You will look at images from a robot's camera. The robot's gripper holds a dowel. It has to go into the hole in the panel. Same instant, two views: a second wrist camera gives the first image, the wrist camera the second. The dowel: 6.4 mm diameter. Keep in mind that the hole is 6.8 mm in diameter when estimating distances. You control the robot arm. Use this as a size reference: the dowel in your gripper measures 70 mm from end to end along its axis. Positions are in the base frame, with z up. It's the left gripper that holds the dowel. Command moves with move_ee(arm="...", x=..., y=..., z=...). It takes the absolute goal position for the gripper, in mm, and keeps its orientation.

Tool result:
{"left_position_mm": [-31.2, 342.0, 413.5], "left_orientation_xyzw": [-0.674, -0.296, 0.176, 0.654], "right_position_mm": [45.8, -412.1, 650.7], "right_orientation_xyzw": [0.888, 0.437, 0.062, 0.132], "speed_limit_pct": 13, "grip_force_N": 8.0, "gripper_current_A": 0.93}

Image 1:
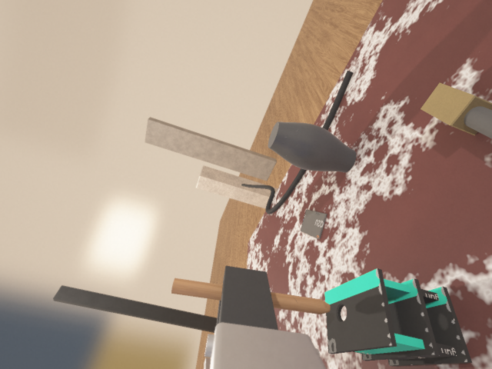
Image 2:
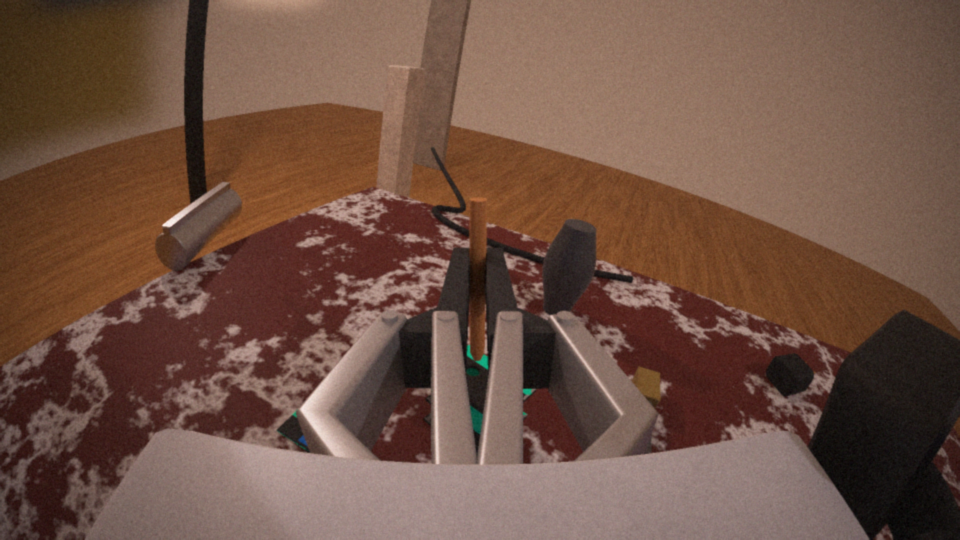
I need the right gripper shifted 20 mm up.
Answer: move_ee(arm="right", x=45.8, y=-412.1, z=670.7)
